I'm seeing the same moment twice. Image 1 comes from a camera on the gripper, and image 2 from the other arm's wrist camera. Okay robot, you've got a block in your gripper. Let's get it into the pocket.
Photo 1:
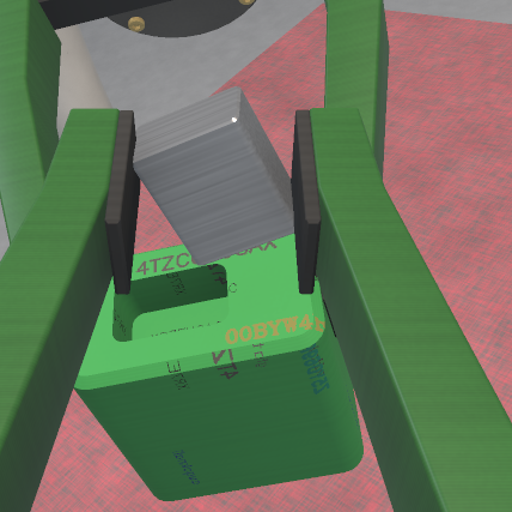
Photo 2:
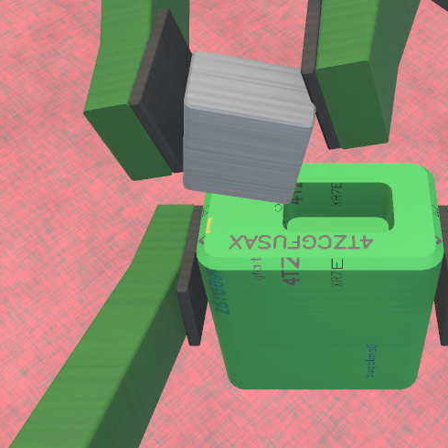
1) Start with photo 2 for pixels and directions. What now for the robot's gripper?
Tilt the block's tail end 11° to the left and 14° away from the viewer, pivoting on its leading end. Move the block 19.5 mm to the right and 1.1 mm away from the viewer. Then slide it straight in.
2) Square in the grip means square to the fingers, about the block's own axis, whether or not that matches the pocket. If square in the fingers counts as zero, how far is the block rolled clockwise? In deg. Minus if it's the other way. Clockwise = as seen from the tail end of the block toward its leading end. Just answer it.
+3
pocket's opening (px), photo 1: [169, 302]
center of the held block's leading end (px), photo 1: [249, 230]
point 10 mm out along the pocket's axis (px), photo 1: [154, 272]
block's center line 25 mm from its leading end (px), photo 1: [185, 125]
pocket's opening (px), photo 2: [338, 206]
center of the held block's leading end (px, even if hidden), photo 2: [240, 172]
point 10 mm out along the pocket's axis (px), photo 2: [338, 173]
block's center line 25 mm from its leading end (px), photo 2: [253, 89]
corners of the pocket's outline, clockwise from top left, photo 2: [284, 182], [391, 182], [395, 232], [281, 232]
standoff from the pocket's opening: 12.9 mm
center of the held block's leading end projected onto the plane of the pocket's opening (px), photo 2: [247, 216]
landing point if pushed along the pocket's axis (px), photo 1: [264, 271]
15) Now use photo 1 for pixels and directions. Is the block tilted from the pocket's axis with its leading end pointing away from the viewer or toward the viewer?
toward
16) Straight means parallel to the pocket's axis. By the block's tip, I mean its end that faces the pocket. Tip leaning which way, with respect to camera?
Toward the camera.
